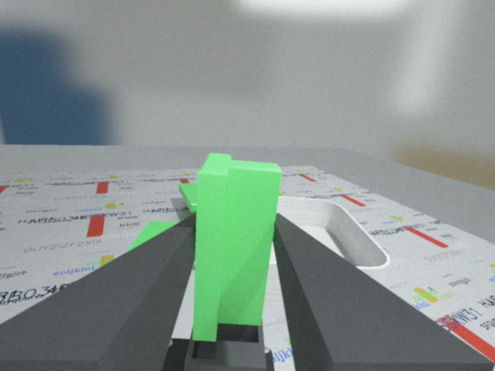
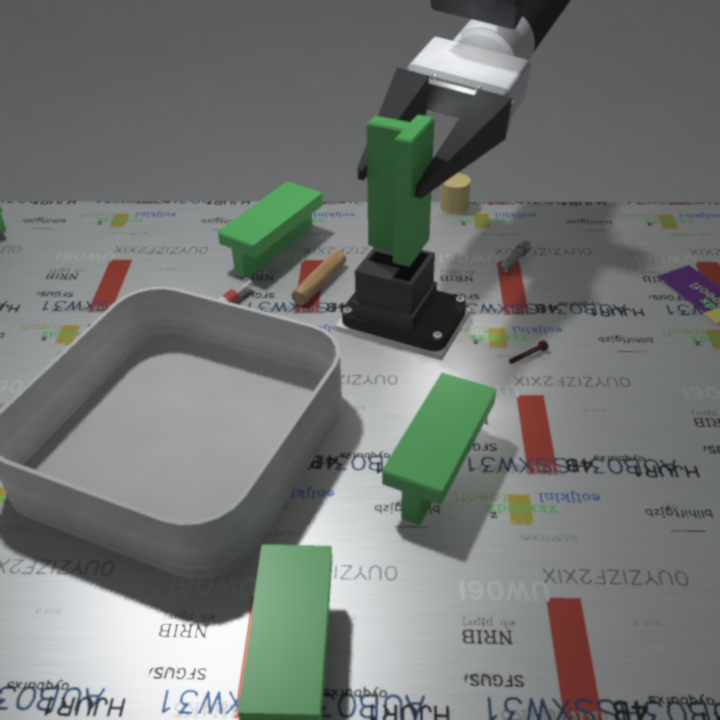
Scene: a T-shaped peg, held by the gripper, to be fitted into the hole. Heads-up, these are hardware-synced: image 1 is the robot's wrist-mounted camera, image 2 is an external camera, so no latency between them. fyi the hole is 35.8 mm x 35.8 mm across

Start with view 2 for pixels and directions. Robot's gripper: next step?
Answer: It's lined up and straight, so slide it straight in.

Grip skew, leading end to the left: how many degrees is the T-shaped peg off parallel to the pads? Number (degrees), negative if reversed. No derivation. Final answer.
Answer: -5
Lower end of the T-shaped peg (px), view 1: (229, 316)
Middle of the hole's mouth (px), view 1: (227, 331)
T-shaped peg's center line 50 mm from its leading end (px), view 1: (235, 239)
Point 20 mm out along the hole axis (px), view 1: (230, 304)
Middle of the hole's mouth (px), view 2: (395, 261)
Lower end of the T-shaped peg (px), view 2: (395, 248)
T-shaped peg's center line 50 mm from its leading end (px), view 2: (396, 182)
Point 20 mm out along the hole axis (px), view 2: (395, 236)
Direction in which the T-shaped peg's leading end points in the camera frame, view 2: [0.02, 0.75, 0.66]
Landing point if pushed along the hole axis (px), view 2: (395, 261)
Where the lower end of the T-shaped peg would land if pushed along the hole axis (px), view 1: (227, 331)
